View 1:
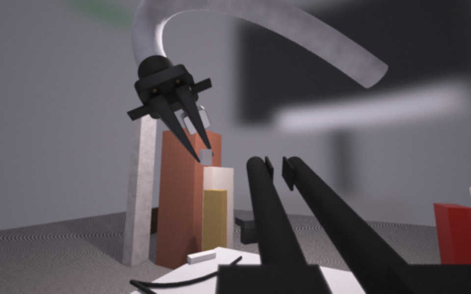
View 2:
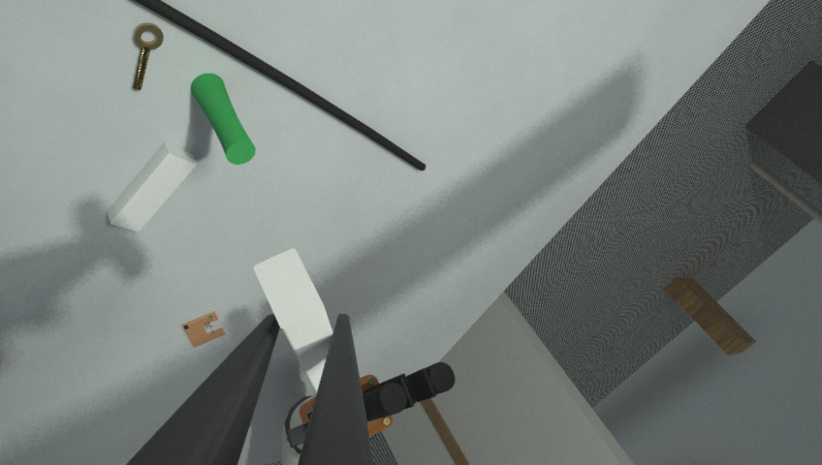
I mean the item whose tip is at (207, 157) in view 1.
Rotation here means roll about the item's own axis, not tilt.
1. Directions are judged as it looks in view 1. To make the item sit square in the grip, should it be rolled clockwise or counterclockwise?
Counterclockwise

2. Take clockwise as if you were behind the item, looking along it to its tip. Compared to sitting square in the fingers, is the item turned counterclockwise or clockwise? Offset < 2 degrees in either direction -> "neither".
Counterclockwise
